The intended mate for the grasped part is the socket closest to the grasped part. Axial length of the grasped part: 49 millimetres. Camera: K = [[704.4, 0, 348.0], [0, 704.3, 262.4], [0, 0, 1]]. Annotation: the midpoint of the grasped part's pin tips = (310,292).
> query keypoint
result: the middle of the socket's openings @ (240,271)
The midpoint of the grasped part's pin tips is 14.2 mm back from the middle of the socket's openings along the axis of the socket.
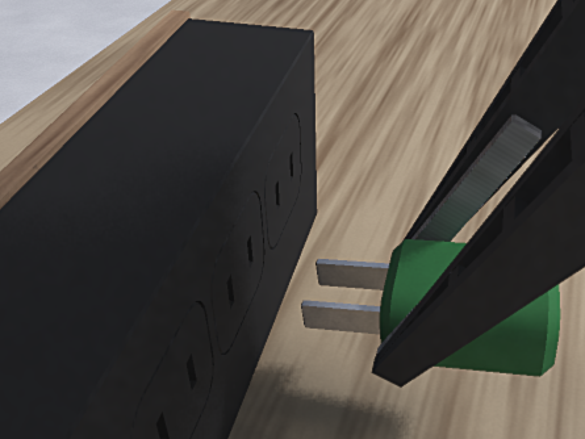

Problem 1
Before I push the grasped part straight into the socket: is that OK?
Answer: No. Swing the grasped part's back end 4° down in the image and 3° away from the camera, pivoting on its leading end. Shift the grasped part 2.2 mm up in the image and 3.7 mm toward the camera. Then slide it straight in.
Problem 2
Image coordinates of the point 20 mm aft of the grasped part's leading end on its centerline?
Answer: (407,300)
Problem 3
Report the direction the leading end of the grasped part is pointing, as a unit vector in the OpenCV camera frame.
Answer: [-0.98, -0.07, 0.20]
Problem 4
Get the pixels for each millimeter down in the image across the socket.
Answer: 4.9
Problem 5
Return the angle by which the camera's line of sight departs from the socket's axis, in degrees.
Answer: 73°
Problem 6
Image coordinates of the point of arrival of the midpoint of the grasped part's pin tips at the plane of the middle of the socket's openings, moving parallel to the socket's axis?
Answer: (244,282)
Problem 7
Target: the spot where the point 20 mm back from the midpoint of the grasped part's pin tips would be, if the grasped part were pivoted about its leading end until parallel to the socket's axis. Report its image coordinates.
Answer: (406,306)
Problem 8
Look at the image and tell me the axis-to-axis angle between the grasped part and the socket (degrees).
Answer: 5°
